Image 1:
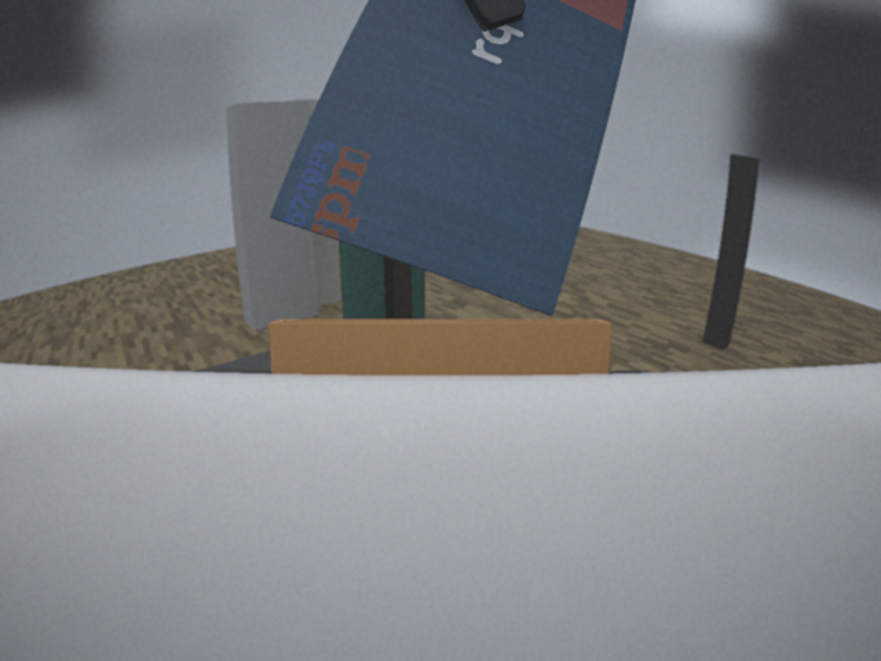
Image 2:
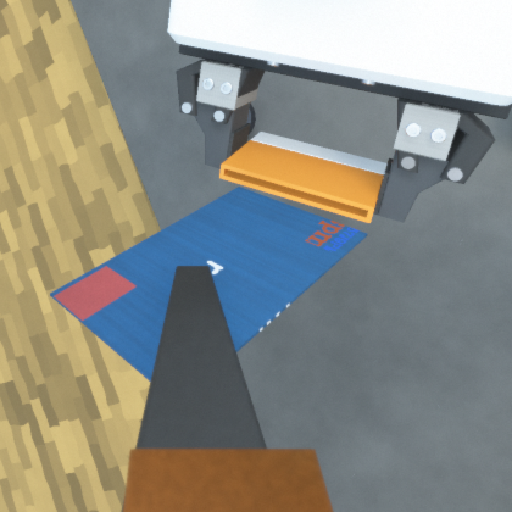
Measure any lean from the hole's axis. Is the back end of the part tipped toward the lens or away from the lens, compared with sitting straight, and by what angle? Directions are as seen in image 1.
Away from the lens, 7.8°

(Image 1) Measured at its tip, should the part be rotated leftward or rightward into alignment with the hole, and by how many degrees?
Rightward, 18.8°

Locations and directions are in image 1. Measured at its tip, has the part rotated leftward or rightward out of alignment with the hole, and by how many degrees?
Leftward, 18.8°

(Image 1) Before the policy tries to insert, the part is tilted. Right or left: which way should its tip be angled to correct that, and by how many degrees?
Right, 18.8 degrees

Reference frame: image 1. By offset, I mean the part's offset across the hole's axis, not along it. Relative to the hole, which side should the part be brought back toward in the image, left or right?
Right

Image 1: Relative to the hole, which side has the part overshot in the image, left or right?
Left

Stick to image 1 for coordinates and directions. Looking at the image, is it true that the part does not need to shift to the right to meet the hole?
No

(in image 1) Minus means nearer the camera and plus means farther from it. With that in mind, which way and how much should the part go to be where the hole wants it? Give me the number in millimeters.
-1.5 mm
